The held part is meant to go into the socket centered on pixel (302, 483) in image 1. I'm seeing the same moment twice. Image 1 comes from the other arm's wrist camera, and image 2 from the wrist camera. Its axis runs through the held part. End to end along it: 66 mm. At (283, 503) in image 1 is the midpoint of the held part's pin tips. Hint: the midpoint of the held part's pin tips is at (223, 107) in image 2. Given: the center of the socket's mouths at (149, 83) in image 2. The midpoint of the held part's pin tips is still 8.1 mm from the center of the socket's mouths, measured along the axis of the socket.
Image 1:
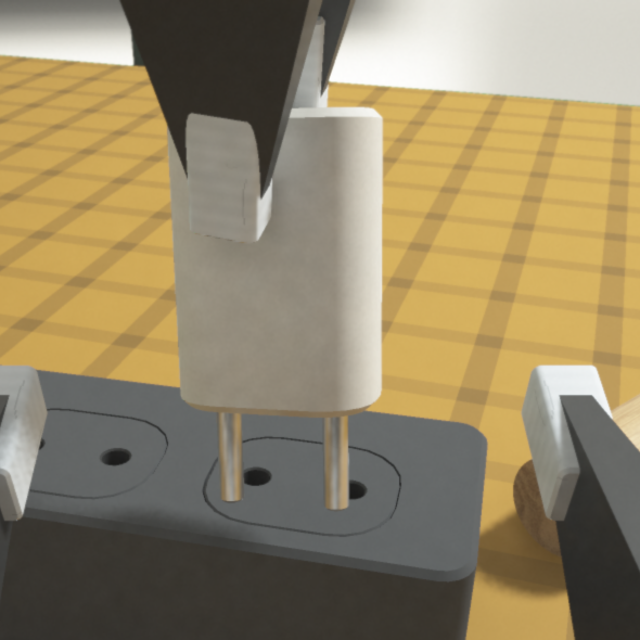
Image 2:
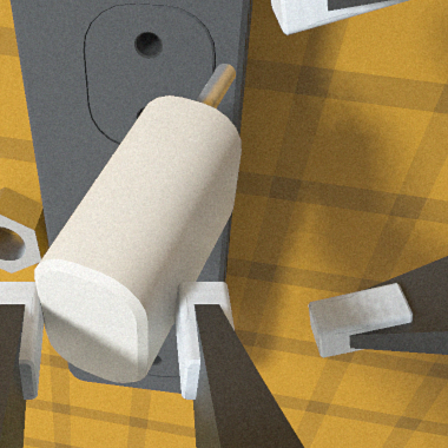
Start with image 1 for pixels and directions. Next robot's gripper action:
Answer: Tilt the held part's back end 16.2° nearer to the camera, pivoting on its tip. Roll it 2.7° anticlockwise, as seen from its back end. Shift the held part 3.5 mm to the right and 17.7 mm further from the camera. Then push it straight in.
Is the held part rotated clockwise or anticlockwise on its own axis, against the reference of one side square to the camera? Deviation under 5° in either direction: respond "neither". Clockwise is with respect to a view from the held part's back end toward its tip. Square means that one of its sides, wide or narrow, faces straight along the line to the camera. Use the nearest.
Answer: Clockwise
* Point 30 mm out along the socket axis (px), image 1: (305, 346)
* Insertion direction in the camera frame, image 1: [-0.01, 0.85, 0.52]
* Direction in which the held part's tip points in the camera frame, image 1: [0.02, 0.96, 0.26]
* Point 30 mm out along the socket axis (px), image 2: (126, 162)
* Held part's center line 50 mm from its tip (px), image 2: (127, 268)
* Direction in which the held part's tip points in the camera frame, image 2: [0.44, -0.75, 0.49]
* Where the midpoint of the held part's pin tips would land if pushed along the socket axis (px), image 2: (226, 87)
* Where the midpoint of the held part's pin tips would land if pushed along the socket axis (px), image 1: (283, 539)
